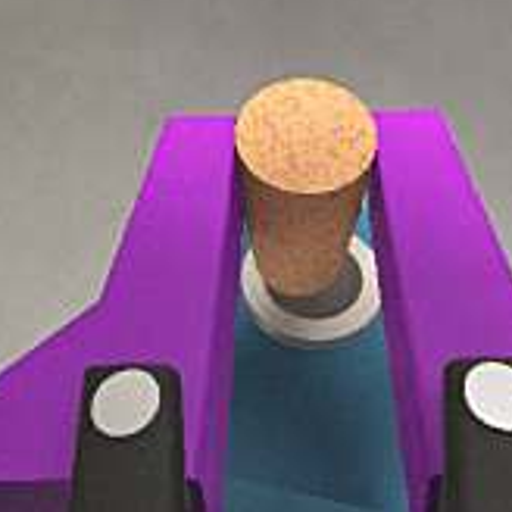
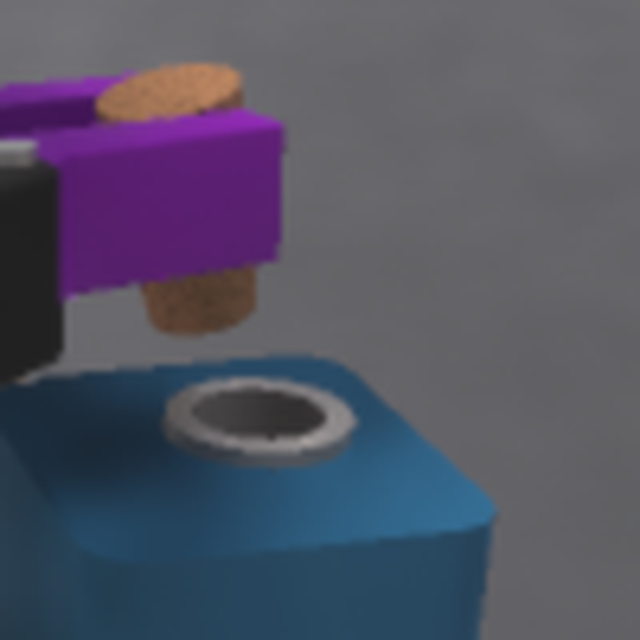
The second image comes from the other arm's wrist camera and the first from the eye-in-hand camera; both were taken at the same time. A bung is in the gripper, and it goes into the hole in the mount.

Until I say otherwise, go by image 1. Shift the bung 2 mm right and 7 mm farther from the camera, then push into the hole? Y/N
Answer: No. Tilt the bung's upper end 13° farther from the camera, pivoting on its tip. Then make that move, and slide it straight in.
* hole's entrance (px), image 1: [312, 275]
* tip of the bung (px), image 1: [298, 251]
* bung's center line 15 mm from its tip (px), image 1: [302, 186]
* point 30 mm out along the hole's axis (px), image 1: [326, 113]
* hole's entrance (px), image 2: [259, 413]
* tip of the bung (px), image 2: [203, 310]
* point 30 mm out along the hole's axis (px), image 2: [278, 151]
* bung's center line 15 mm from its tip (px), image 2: [182, 183]
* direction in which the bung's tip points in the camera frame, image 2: [0.19, 0.84, 0.51]
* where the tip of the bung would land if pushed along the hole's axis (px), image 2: [197, 413]
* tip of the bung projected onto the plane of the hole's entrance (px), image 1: [294, 312]
